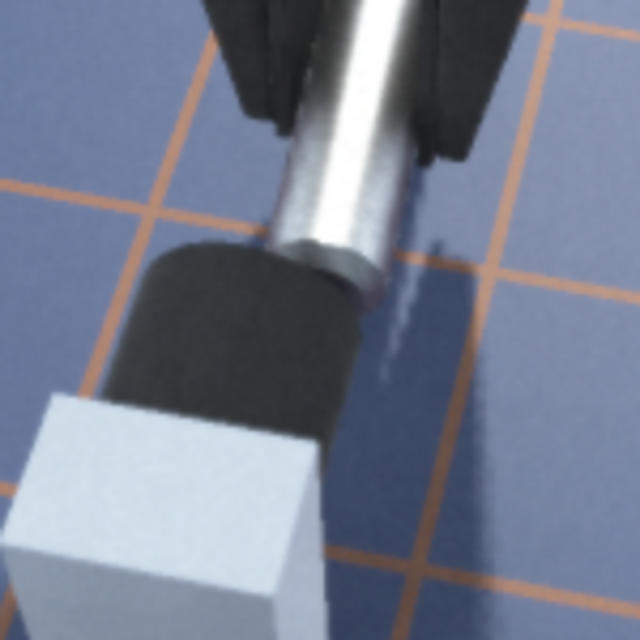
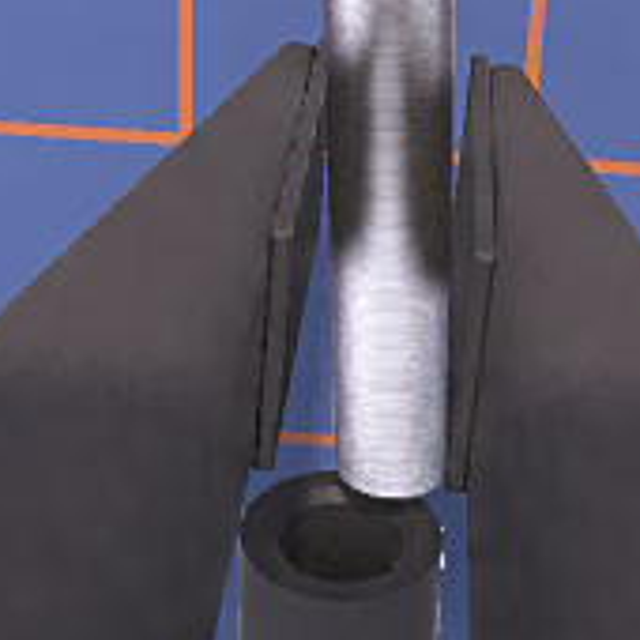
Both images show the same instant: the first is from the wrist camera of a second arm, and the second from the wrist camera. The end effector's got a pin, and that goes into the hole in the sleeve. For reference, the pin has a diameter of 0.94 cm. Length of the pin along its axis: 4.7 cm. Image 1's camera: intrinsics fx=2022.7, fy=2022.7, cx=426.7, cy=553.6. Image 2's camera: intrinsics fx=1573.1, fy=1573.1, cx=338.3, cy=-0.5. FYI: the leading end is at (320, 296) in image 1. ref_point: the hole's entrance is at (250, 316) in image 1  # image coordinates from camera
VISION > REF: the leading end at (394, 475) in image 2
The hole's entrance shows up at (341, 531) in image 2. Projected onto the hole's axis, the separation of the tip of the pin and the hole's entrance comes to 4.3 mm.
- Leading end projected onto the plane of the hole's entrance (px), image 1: (306, 342)
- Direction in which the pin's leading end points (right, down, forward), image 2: [0.02, 0.94, 0.33]
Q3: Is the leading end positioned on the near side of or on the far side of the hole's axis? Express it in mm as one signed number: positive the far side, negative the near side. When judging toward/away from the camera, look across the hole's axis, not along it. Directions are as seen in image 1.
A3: 1.0
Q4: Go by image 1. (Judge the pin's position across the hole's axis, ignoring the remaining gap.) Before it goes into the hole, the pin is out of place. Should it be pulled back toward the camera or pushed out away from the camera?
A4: Pulled back
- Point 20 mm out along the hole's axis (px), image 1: (317, 108)
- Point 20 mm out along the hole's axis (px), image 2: (350, 310)
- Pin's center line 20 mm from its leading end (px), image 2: (391, 251)
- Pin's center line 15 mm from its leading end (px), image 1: (355, 139)
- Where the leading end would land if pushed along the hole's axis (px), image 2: (391, 520)
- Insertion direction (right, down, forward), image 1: [-0.21, 0.84, -0.50]
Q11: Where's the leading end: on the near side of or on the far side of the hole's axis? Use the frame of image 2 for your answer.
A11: Far side
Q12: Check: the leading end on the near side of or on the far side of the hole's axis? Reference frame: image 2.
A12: Far side
